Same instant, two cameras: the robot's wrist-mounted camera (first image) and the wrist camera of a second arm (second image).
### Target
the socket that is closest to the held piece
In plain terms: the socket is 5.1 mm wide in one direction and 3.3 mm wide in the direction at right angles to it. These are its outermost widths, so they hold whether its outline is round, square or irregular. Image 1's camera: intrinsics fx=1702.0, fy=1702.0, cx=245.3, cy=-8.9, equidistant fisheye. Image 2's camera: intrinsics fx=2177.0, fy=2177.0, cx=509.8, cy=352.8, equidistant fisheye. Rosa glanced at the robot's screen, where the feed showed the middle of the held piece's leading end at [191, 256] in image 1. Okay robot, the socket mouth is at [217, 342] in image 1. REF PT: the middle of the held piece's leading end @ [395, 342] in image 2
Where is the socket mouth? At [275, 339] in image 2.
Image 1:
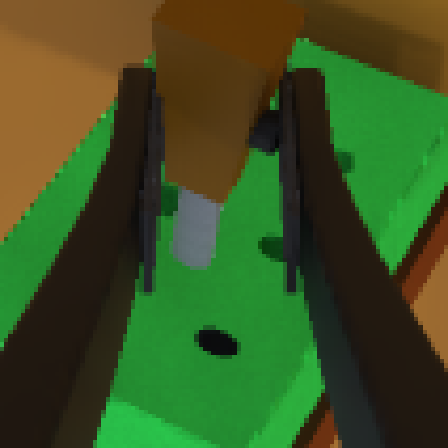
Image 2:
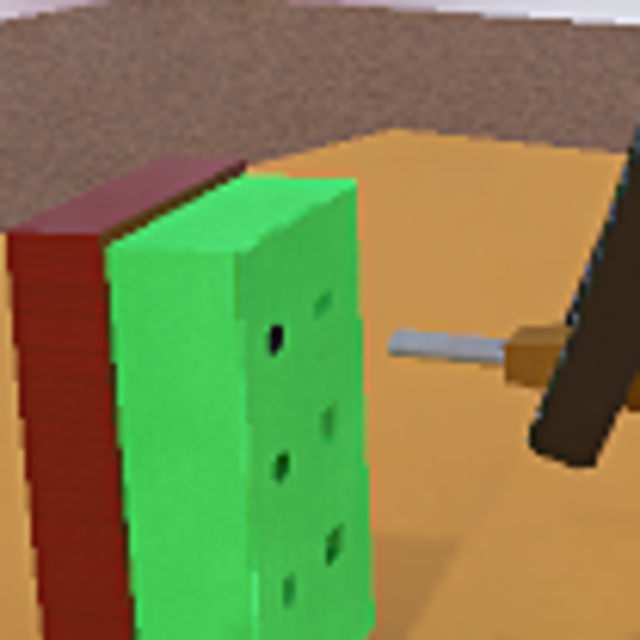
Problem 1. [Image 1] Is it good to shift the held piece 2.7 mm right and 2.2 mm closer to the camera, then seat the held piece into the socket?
No. Tilt the held piece's tail end 5° left and 3° farther from the camera, pivoting on its tip. Turn it 3° clockwise, as seen from its tail end. Then make that move, and guide it straight in.
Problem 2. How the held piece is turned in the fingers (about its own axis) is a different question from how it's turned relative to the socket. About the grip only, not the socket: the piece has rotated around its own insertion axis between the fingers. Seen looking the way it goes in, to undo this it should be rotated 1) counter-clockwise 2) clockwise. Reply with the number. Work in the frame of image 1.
1
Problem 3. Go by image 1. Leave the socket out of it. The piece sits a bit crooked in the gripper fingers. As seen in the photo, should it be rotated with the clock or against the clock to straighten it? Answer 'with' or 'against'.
against
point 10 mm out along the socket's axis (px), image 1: [218, 287]
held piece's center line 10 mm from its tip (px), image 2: [483, 350]
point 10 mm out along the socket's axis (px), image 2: [363, 344]
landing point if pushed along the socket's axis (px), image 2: [287, 336]
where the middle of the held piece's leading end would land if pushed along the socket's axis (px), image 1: [191, 325]
